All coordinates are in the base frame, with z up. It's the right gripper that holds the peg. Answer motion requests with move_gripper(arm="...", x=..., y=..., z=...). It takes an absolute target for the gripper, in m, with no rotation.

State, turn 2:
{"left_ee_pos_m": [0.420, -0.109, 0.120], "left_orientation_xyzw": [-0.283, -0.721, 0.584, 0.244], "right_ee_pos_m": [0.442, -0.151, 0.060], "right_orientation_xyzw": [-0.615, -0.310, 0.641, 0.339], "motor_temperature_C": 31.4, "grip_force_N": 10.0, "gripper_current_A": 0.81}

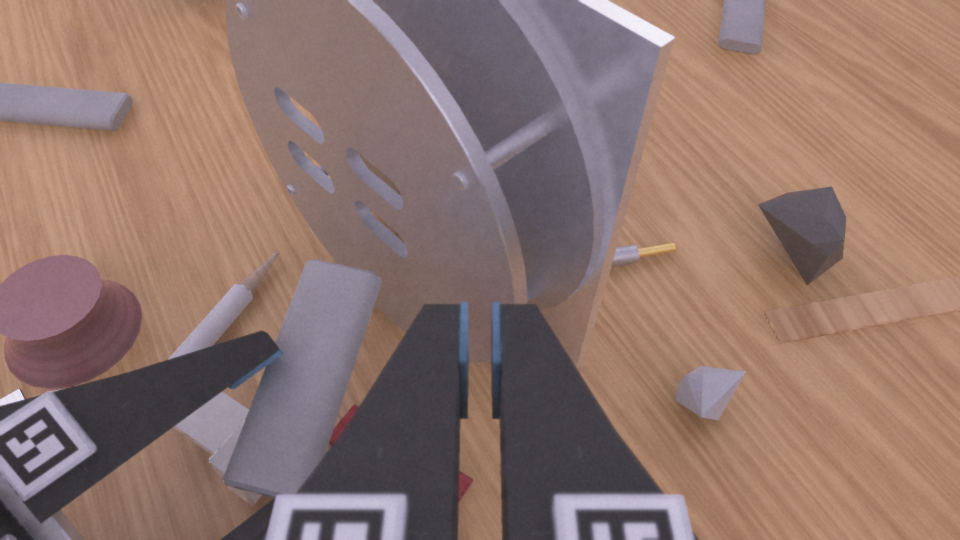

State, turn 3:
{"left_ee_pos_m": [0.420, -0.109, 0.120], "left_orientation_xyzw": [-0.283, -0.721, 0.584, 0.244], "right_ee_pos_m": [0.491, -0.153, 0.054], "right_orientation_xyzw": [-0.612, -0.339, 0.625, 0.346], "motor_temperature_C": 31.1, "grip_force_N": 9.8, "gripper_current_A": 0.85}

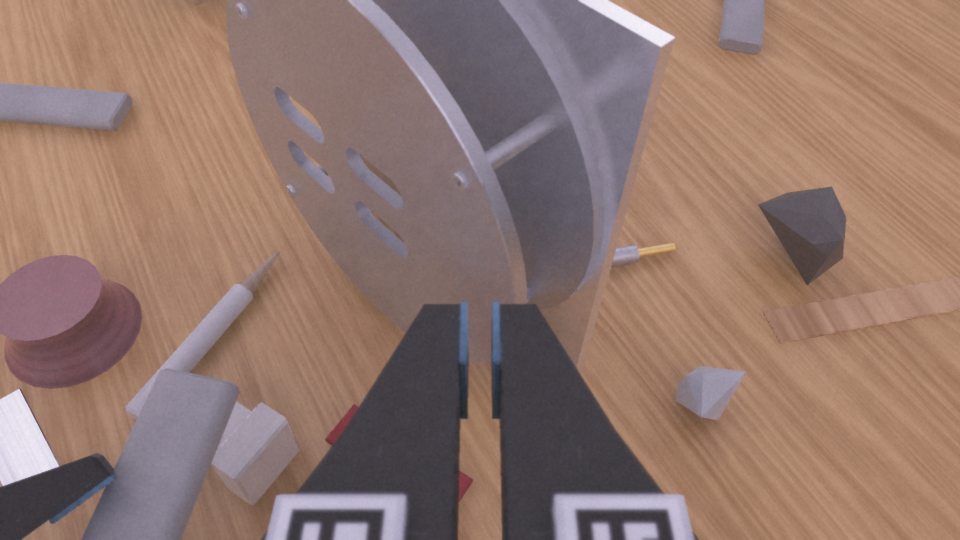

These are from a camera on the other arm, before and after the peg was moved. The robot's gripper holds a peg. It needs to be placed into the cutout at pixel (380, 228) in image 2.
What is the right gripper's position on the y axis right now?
-0.153 m

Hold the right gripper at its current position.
move_gripper(arm="right", x=0.491, y=-0.153, z=0.054)
